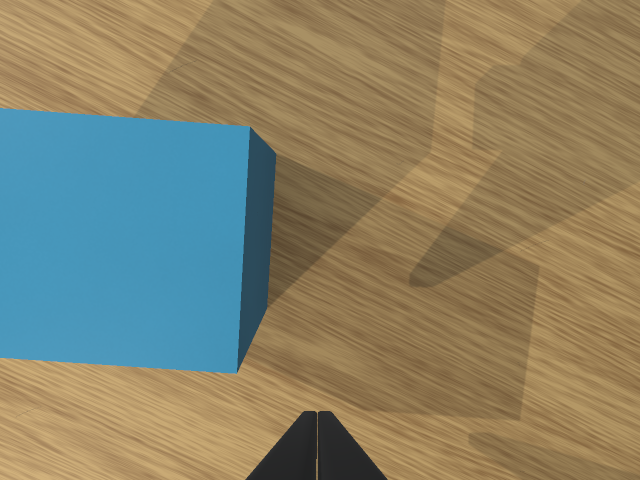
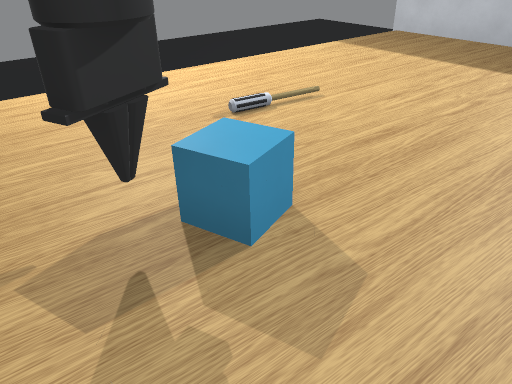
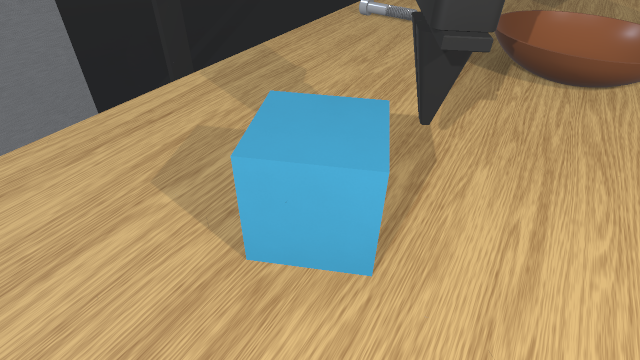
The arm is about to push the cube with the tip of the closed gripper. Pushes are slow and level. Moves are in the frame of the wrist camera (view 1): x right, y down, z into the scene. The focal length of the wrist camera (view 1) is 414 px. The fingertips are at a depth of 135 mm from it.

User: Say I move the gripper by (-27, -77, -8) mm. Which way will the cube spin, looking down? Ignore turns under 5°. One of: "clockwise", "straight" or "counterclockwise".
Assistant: counterclockwise

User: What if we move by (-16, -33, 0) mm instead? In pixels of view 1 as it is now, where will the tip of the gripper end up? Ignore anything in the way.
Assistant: (267, 315)

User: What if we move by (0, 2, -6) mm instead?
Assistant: (317, 432)

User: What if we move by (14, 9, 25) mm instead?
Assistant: (353, 413)

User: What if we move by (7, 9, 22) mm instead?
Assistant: (334, 415)
